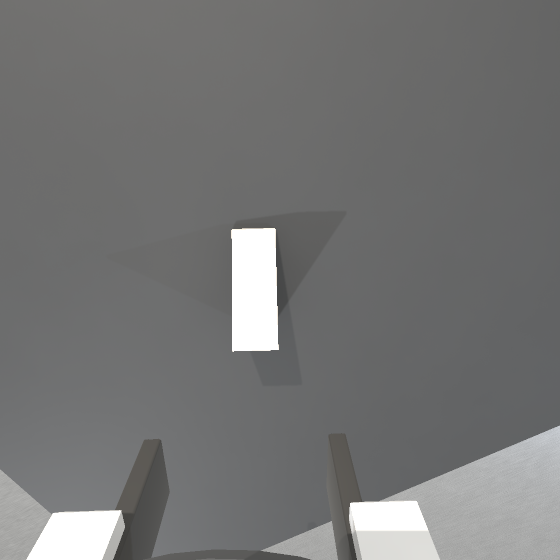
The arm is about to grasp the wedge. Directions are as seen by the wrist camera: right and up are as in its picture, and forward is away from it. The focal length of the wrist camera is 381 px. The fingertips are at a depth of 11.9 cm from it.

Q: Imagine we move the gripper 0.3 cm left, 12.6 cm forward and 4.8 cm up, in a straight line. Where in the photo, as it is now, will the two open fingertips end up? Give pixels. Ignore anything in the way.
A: (220, 294) and (298, 292)

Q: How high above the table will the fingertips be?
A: 1.4 cm

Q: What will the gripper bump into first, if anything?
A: Nothing

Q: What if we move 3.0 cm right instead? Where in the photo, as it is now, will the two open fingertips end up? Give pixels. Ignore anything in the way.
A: (262, 464) and (421, 459)

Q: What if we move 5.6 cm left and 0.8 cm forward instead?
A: (6, 452) and (157, 447)
